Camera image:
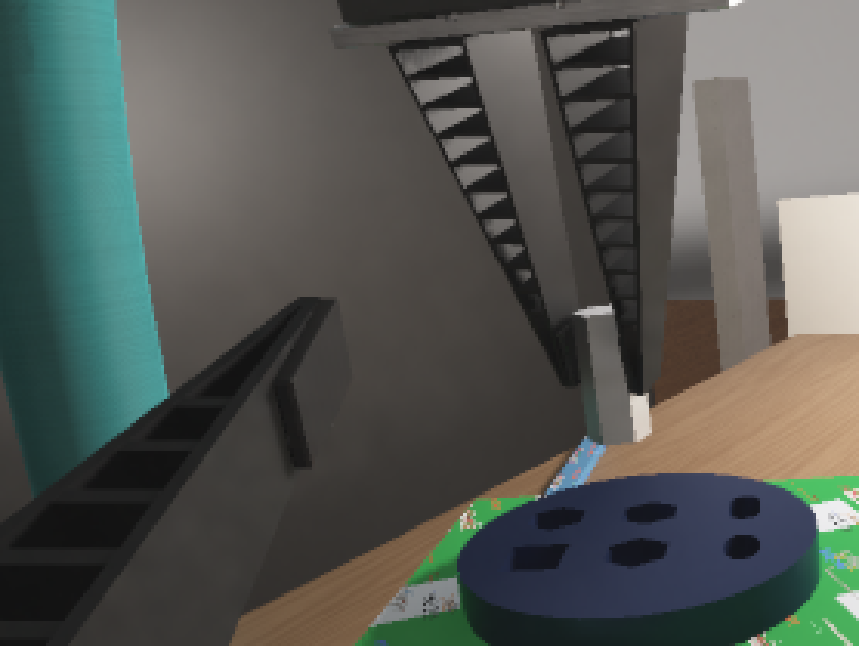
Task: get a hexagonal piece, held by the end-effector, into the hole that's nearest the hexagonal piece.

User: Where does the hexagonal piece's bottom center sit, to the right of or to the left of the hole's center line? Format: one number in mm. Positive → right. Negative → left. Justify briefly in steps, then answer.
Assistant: Bottom at (619, 436), hole at (636, 552)
Gap along the axis ≈ 42.3 mm
Pushed straight in, it lands at (635, 556)
Its miss has a component of 1.9 px left
Scale that way ≈ 2.96 px/mm
Offset = 1.9 / 2.96 = 0.6 mm
Final answer: -0.6
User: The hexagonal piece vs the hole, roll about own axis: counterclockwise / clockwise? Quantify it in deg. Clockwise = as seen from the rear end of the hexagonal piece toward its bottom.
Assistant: 22° clockwise
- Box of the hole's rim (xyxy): [603, 538, 668, 566]
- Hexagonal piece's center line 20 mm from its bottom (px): (612, 377)
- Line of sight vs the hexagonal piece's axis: 74°
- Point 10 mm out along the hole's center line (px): (632, 524)
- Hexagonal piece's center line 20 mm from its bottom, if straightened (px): (612, 376)
